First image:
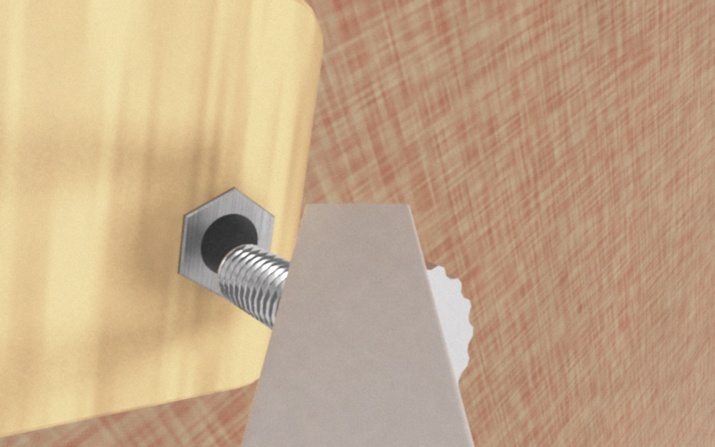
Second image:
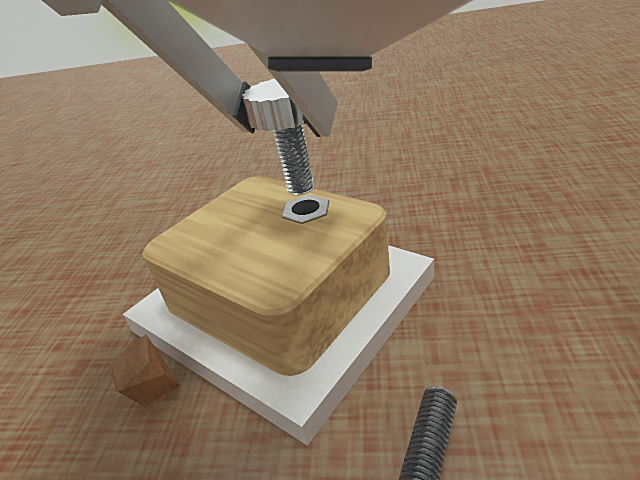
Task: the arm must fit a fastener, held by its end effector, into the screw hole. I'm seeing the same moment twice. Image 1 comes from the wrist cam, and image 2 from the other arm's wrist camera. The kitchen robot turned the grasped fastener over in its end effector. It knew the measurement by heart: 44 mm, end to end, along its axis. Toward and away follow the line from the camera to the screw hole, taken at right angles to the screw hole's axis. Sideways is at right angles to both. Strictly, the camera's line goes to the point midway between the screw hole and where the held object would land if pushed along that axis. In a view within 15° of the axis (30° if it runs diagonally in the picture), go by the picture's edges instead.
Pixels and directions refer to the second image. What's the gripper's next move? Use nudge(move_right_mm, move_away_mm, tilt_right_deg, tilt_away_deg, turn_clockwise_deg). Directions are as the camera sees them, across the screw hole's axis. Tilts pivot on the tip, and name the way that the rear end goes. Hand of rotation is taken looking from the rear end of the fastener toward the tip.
nudge(0.4, 3.8, 1, -1, 0)
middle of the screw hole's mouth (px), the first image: (230, 244)
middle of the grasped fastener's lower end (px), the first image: (243, 273)
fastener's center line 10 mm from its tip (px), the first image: (271, 289)
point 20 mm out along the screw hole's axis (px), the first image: (282, 274)
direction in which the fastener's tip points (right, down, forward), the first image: [-0.63, -0.23, 0.74]
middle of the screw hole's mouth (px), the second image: (305, 207)
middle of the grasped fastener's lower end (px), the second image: (301, 189)
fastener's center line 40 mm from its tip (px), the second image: (281, 97)
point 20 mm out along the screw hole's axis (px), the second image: (297, 167)
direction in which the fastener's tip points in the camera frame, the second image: [0.16, 0.81, 0.56]
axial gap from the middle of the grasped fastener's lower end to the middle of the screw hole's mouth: 11.5 mm
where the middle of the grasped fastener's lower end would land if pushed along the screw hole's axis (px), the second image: (305, 211)
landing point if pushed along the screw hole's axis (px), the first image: (215, 255)
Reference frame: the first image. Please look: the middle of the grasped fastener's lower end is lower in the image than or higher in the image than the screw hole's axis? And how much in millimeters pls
lower, 3.5 mm
